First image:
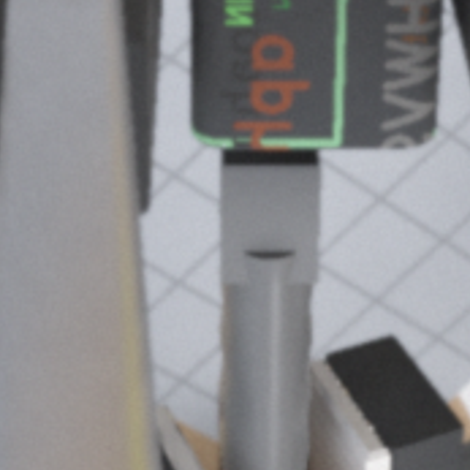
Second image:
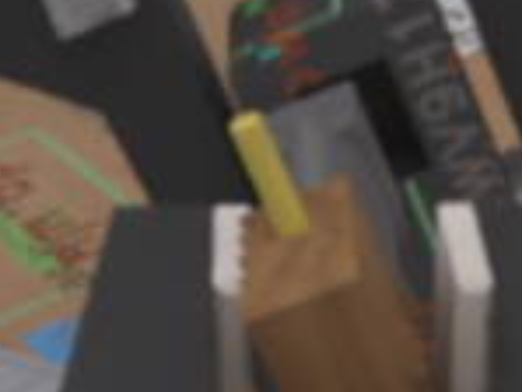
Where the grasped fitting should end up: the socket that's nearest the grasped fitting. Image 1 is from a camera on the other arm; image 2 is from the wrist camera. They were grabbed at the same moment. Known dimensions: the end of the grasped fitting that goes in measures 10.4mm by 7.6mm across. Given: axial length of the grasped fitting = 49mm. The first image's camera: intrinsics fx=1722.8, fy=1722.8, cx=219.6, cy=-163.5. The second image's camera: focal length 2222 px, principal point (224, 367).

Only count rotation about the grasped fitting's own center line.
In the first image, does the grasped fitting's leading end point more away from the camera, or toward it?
Toward
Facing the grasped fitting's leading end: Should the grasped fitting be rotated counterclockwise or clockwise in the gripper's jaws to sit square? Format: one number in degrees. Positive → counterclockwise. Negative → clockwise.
23
